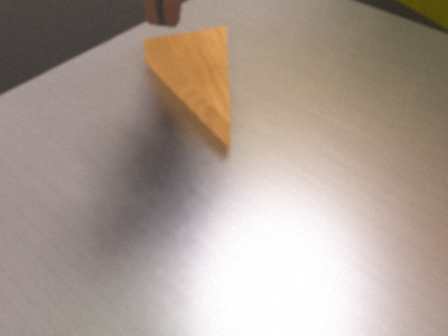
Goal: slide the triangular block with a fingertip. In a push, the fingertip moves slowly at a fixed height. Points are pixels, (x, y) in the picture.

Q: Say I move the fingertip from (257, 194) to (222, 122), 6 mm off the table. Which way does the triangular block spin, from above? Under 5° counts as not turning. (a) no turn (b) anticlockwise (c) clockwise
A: a
